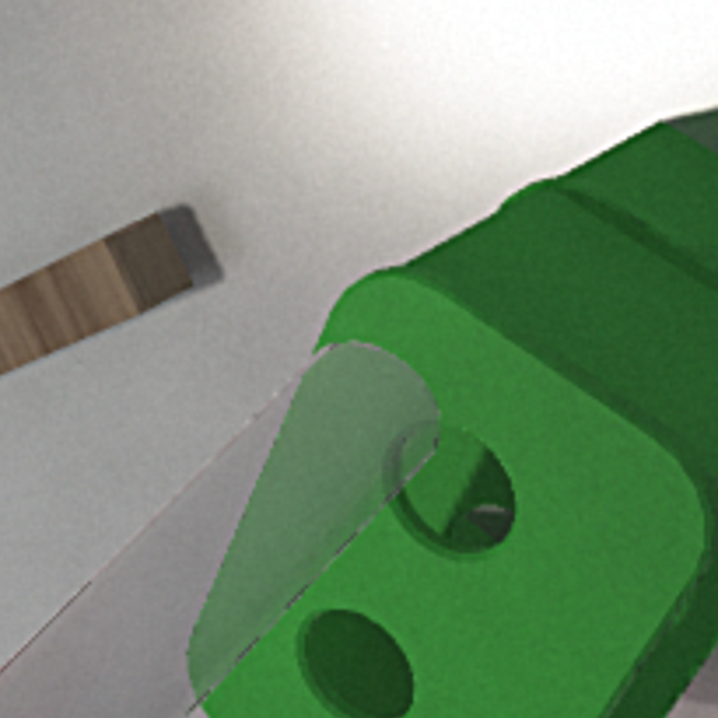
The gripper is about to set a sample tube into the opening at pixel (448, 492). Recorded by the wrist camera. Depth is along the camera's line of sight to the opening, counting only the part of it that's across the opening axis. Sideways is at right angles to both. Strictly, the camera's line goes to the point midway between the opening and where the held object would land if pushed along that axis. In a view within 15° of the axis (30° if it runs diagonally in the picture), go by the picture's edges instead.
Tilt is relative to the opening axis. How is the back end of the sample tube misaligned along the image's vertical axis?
Tilted down
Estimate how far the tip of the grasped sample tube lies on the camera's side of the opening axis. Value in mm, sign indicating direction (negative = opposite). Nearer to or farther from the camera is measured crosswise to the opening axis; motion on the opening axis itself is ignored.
15.0
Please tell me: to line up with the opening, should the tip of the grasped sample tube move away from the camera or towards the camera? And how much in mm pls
away, 15.0 mm
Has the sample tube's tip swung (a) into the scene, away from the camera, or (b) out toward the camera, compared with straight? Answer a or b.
b
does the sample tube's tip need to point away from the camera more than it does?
yes
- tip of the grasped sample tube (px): (379, 397)
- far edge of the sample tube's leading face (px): (343, 420)
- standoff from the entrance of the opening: 16.8 mm
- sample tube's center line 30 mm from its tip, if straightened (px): (136, 547)
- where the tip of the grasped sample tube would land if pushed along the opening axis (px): (496, 325)
